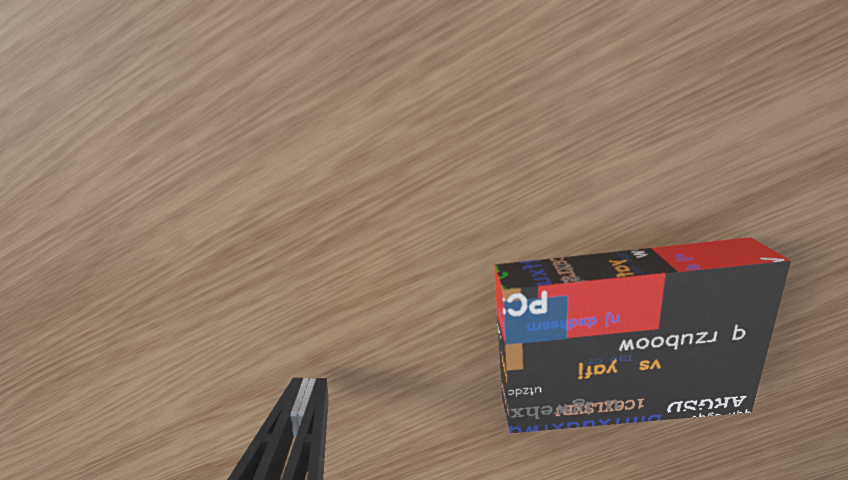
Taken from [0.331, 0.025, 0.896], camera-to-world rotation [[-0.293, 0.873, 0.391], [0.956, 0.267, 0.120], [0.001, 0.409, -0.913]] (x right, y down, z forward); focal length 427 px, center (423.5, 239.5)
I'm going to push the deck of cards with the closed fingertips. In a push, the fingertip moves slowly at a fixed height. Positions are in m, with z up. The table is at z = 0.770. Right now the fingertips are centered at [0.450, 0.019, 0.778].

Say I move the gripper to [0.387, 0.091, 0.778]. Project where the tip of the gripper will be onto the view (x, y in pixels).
[569, 295]

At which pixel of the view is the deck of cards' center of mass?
[625, 339]

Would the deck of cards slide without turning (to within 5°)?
No.

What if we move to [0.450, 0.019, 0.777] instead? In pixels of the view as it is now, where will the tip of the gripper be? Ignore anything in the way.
[310, 387]

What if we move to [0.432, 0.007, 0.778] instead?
[287, 342]
